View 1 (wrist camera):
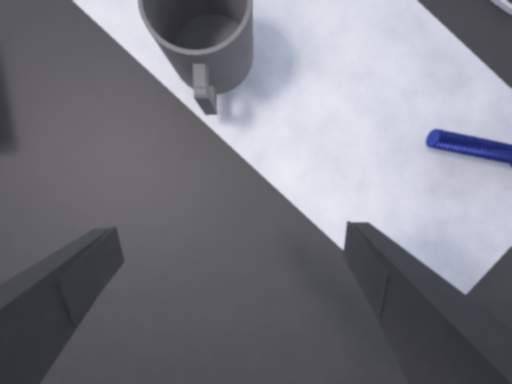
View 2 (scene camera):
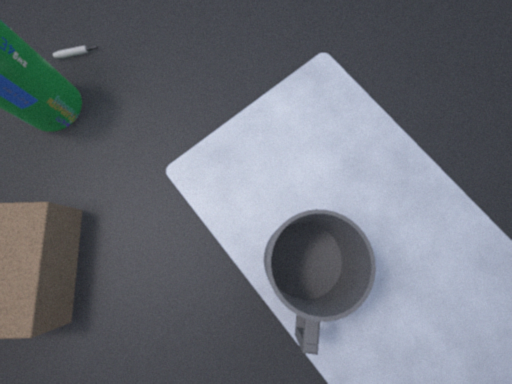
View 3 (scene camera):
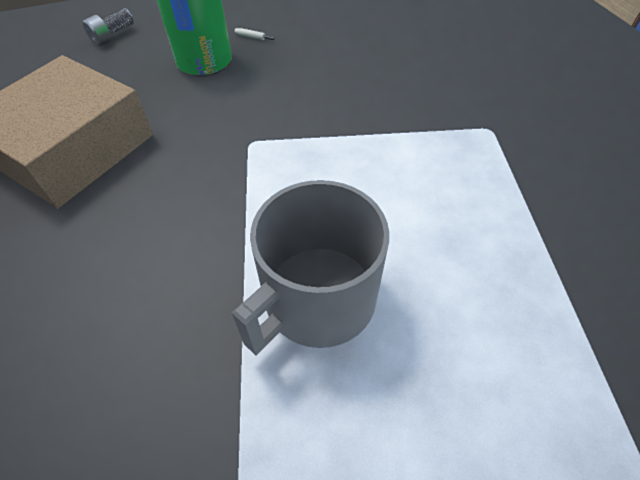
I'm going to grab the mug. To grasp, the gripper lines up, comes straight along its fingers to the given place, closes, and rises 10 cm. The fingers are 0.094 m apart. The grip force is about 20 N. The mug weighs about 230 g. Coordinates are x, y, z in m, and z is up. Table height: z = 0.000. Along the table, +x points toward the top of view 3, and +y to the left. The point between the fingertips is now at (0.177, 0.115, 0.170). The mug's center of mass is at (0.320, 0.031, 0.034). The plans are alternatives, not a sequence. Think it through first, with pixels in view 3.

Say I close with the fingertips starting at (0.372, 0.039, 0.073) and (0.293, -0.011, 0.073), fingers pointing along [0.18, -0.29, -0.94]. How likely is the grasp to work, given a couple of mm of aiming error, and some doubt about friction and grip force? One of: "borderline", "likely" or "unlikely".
Open fingertips: (303, 184) and (383, 282)
Their height above the table: 0.073 m
Way in: clear.
The fingers overlap it by 0.014 m from their tips.
Width at the pads: 0.085 m
Once gripped, the pads press on it head-on.
Weight: about 230 g
Center of mass: (314, 276)
The pads can hold that.
Answer: likely

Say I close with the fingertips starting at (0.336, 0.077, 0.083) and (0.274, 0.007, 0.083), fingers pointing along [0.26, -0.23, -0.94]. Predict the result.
Open fingertips: (242, 216) and (356, 303)
Their height above the table: 0.083 m
Way in: clear.
The fingers overlap it by 0.003 m from their tips.
They meet a corner or a slope.
That's too steep for friction to hold.
Answer: It slips out of the fingers as they lift.

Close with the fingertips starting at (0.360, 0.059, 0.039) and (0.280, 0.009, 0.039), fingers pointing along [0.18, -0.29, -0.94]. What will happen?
Open fingertips: (278, 227) and (348, 325)
Their height above the table: 0.039 m
Way in: clear.
The fingers overlap it by 0.049 m from their tips.
Width at the pads: 0.086 m
Once gripped, the pads press on it head-on.
Weight: about 230 g
Center of mass: (314, 276)
The pads can hold that.
Answer: It's held firmly, and lifts cleanly.
